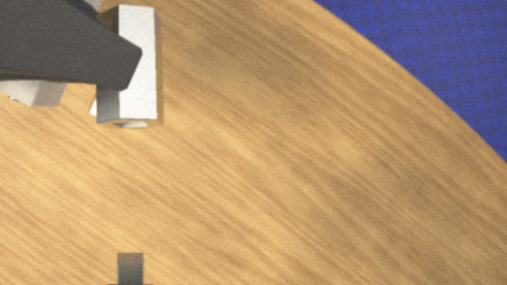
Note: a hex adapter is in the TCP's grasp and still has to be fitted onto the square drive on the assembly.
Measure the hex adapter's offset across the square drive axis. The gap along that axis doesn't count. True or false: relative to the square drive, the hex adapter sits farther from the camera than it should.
False
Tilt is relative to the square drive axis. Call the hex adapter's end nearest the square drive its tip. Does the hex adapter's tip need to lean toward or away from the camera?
It needs to lean away from the camera.
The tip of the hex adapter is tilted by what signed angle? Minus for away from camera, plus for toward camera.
+20°
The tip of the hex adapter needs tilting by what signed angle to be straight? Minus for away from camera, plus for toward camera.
-20°
